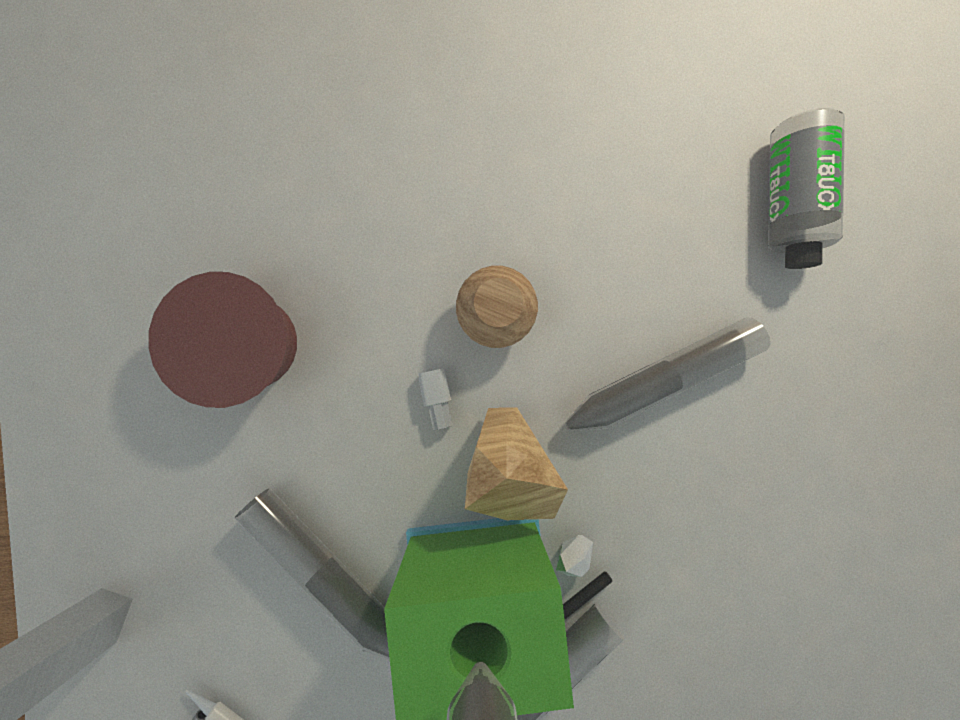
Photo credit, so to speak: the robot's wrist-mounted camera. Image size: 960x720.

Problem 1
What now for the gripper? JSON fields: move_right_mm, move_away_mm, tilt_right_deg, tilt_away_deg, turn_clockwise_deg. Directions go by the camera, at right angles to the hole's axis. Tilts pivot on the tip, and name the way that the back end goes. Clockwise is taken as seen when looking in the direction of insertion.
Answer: {"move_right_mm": -0.4, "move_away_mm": 6.3, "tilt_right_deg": 0, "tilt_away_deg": -1, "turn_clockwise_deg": 0}
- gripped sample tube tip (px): (480, 669)
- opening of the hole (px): (478, 653)
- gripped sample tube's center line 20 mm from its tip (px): (481, 714)
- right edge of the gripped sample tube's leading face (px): (487, 669)
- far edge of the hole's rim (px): (479, 683)
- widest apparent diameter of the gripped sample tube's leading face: 15 px
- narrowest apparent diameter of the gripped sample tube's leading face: 15 px
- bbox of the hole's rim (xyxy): [449, 624, 507, 683]
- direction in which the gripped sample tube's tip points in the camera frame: [-0.02, 0.00, 1.00]
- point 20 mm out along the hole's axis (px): (479, 690)
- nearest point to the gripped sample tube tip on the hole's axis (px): (479, 686)
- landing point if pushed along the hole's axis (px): (479, 638)
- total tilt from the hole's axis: 1 degree
